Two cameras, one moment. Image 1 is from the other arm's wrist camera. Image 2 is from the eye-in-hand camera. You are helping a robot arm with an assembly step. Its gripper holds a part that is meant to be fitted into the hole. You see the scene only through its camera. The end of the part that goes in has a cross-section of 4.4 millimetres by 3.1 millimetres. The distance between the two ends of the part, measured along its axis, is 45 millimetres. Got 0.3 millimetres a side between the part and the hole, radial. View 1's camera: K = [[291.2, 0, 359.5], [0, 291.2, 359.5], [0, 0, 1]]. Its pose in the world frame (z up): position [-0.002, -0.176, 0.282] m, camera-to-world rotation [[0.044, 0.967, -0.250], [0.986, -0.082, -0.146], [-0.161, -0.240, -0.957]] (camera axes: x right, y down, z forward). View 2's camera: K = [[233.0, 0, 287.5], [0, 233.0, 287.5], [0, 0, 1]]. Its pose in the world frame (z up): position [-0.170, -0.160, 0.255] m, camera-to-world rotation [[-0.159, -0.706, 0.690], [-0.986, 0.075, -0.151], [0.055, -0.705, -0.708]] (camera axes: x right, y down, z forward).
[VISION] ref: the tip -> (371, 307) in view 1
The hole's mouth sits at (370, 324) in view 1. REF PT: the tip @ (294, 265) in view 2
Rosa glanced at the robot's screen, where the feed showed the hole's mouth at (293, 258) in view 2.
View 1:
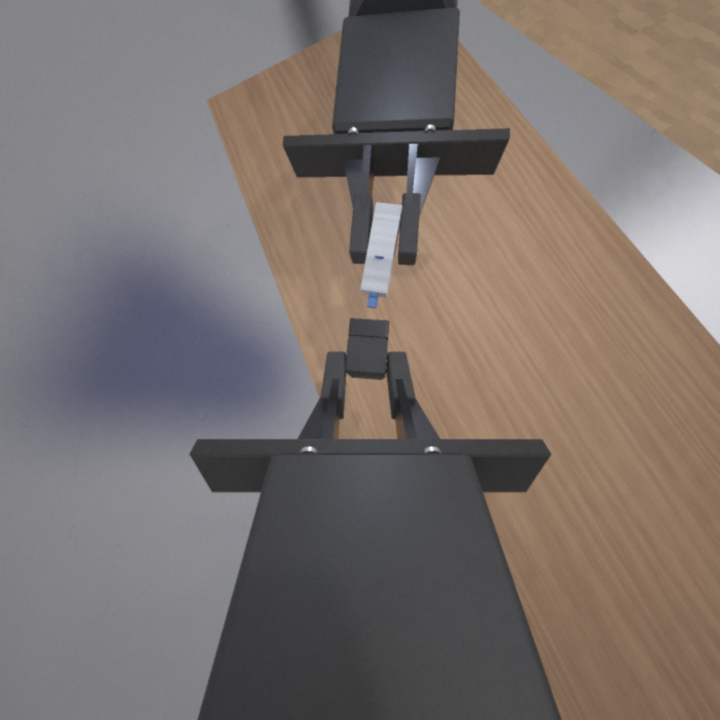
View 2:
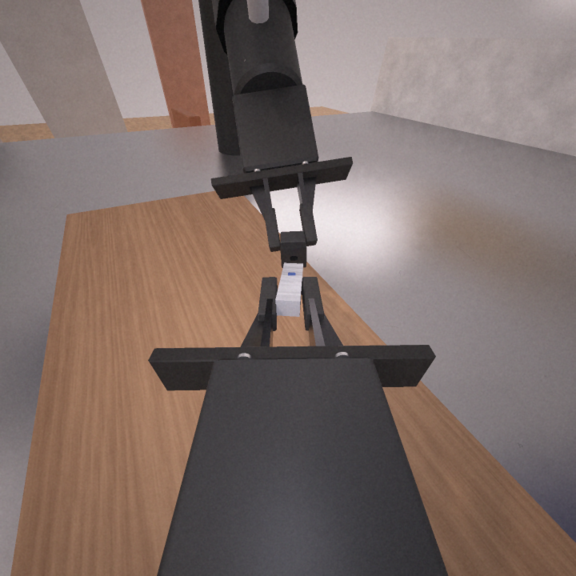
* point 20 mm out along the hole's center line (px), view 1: (373, 282)
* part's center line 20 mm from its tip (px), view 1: (379, 264)
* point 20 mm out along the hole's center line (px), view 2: (295, 277)
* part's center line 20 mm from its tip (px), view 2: (291, 281)
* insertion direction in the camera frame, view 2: [-0.02, -0.66, 0.75]
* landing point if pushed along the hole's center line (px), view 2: (293, 258)
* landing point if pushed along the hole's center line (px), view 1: (370, 324)
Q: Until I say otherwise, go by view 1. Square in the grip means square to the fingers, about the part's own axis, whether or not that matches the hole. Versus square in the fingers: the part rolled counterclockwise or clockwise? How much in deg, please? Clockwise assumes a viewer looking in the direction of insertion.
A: Can't tell exactly from this view: probably between 18.0° clockwise and 24.0° counterclockwise. I'd look again from closer, or from another side.
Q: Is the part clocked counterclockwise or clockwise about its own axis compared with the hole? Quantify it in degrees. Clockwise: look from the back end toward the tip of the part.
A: Unclear from this view: probably between 13.0° clockwise and 29.0° counterclockwise. A closer look or another angle would help.
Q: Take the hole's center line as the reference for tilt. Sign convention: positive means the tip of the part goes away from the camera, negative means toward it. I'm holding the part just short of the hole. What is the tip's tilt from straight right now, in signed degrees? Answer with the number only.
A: 9.6
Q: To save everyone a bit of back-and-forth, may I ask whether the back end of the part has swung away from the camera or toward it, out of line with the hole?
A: Toward
